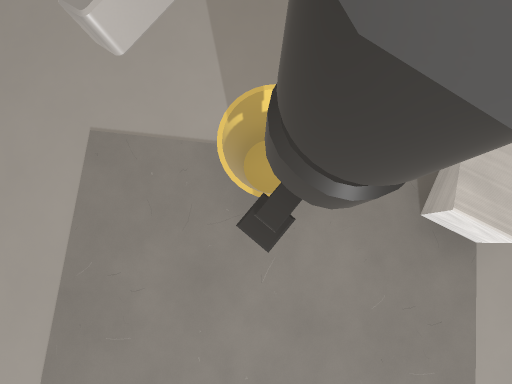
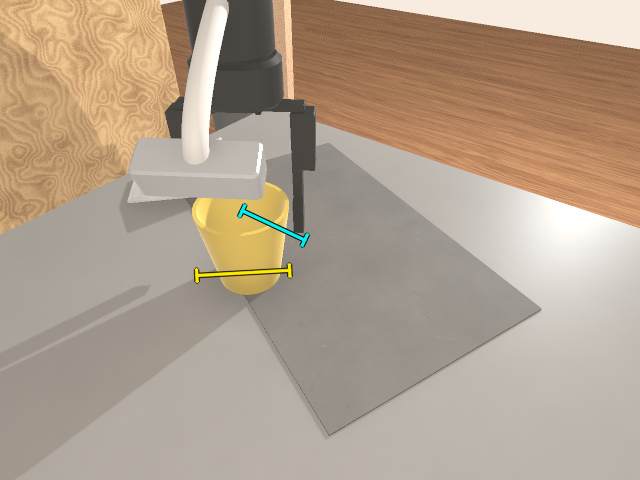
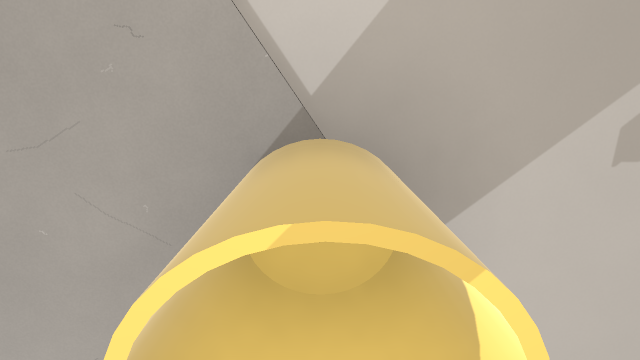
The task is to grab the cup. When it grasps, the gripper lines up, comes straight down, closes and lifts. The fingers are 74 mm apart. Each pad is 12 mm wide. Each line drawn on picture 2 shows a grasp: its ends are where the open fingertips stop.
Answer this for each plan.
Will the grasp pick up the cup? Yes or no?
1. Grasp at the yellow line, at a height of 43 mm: No
